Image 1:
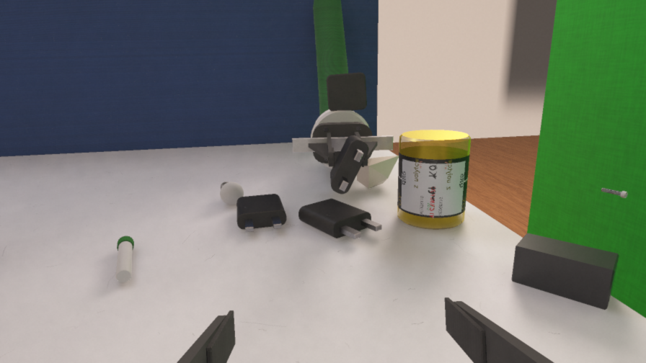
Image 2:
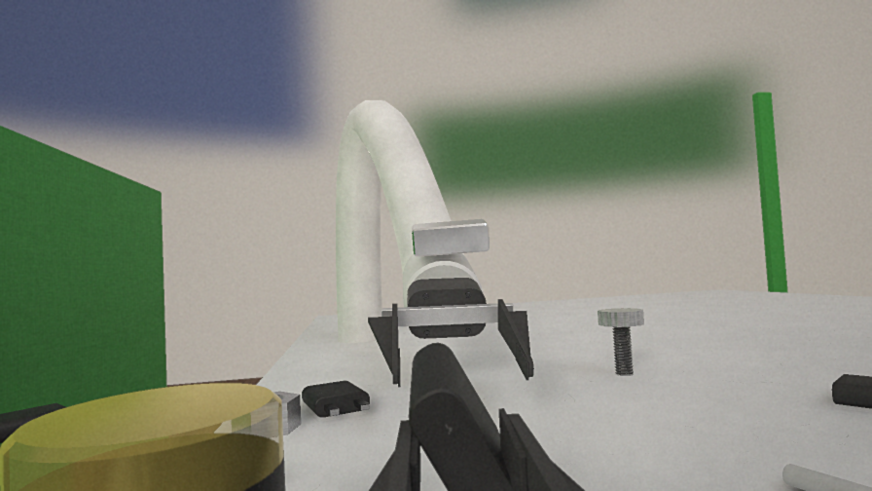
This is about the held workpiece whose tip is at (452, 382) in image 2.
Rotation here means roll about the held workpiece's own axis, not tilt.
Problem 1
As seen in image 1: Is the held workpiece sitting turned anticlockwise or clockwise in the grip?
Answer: clockwise
